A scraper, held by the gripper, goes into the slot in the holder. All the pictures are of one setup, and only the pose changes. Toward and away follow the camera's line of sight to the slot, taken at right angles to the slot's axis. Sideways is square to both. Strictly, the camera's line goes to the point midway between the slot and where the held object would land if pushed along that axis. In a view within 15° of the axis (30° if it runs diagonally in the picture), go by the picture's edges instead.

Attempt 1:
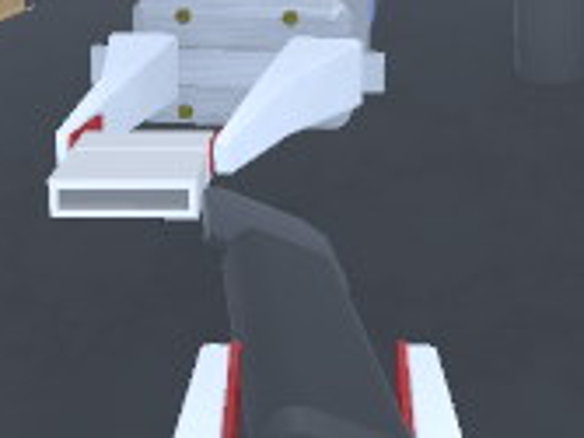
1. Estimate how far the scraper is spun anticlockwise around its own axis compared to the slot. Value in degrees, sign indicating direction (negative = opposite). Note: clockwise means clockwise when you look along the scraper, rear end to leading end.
-24
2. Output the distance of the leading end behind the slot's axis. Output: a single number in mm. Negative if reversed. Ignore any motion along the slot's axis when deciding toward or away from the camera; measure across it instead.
-12.7
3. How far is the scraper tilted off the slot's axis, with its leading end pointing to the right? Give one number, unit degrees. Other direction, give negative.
-6
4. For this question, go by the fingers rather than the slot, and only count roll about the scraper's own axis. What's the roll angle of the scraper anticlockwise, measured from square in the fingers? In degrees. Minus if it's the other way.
-24
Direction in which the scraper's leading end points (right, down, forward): [-0.14, -0.28, 0.95]
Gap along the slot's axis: 12.5 mm

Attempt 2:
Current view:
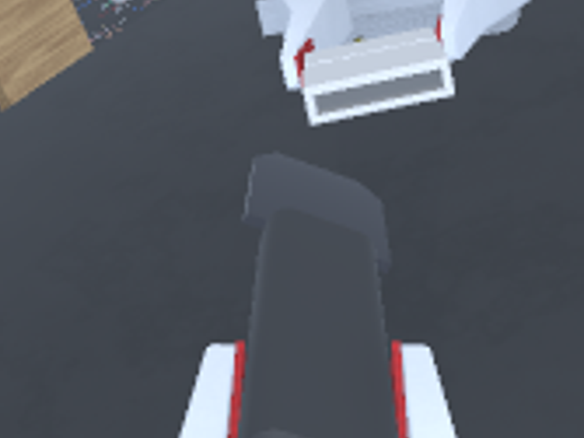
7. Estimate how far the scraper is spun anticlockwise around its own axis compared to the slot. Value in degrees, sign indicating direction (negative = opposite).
-33
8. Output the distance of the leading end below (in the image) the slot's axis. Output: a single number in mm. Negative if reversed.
+9.6
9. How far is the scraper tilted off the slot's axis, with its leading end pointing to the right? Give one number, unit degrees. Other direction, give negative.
0
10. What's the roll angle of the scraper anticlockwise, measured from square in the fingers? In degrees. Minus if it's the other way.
-20
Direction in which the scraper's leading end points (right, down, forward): [-0.02, -0.36, 0.93]
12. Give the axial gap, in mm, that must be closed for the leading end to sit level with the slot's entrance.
Unclear from nearly end-on: probably 16 to 42 mm. A look from the side would settle it.

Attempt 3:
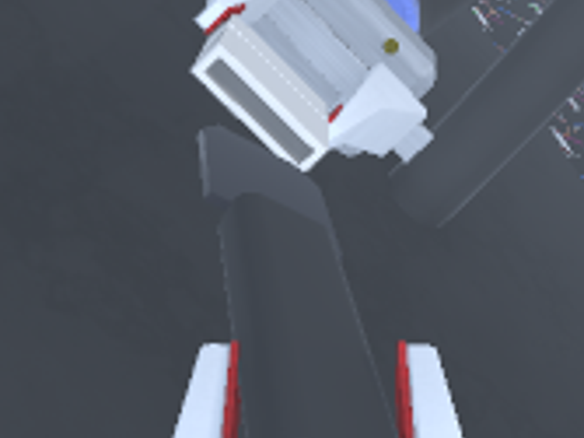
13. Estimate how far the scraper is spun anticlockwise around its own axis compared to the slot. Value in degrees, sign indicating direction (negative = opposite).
+14
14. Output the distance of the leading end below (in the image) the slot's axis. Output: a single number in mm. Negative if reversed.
+3.1
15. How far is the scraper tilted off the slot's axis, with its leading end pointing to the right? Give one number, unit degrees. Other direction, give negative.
-8
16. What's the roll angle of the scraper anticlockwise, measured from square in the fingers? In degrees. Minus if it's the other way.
-31
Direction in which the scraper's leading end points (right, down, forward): [-0.15, -0.42, 0.90]
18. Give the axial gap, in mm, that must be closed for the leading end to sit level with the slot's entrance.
Unclear from nearly end-on: probably 8 to 32 mm. A look from the side would settle it.
